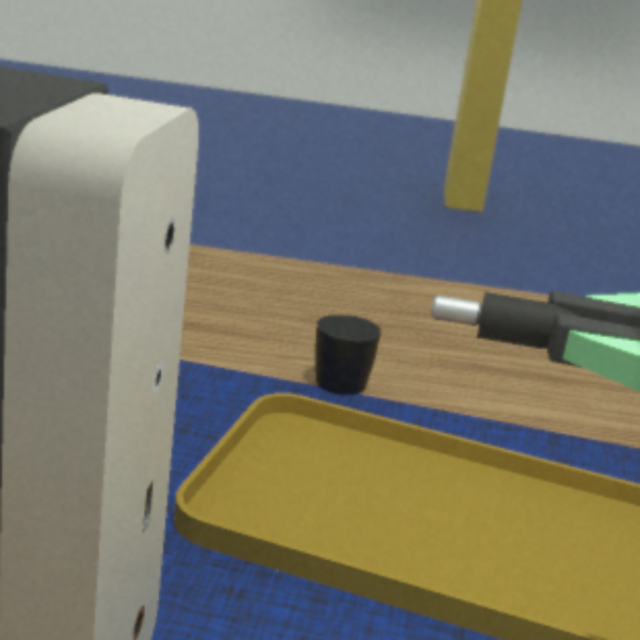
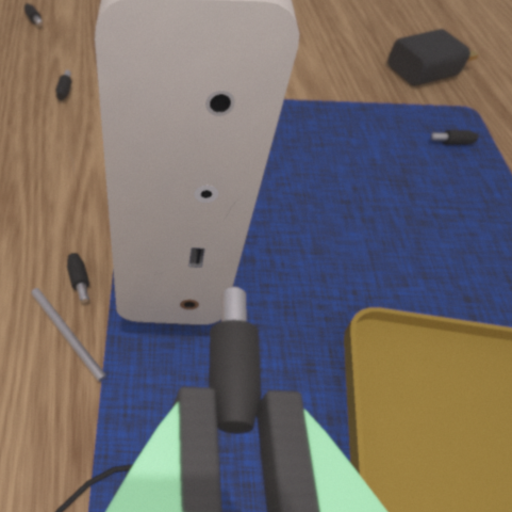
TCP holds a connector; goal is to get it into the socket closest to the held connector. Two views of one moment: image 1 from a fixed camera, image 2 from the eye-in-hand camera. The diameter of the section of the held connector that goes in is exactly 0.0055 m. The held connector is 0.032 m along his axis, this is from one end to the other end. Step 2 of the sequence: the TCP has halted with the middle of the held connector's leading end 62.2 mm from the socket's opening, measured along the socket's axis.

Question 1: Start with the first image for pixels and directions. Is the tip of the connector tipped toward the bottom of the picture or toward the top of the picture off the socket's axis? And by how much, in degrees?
1 degree down
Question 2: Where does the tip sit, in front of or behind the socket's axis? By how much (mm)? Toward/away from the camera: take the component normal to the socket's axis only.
3.7 mm behind
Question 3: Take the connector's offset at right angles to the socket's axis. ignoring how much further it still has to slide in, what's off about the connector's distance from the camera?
it's too far
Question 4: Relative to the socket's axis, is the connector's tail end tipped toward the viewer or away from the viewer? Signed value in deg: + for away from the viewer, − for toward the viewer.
-3
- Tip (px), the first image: [432, 306]
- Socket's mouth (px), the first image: [169, 236]
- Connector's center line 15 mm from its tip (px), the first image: [498, 317]
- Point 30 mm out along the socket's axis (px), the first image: [295, 258]
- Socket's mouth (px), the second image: [220, 103]
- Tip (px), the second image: [233, 291]
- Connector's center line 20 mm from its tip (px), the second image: [234, 370]
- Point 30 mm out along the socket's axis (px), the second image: [224, 174]
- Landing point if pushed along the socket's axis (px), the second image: [222, 121]
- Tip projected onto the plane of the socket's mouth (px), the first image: [169, 258]
